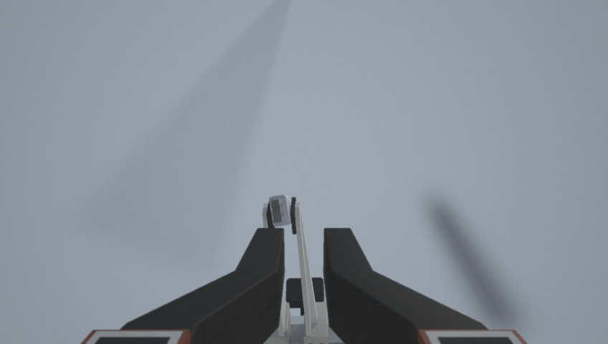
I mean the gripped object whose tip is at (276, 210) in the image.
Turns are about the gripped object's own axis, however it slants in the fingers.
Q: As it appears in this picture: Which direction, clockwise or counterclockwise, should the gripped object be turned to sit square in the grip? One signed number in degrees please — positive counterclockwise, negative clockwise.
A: -7.5
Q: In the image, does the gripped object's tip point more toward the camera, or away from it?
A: toward
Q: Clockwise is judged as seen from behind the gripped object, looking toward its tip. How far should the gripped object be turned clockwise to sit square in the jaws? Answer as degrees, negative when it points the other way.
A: -7.5
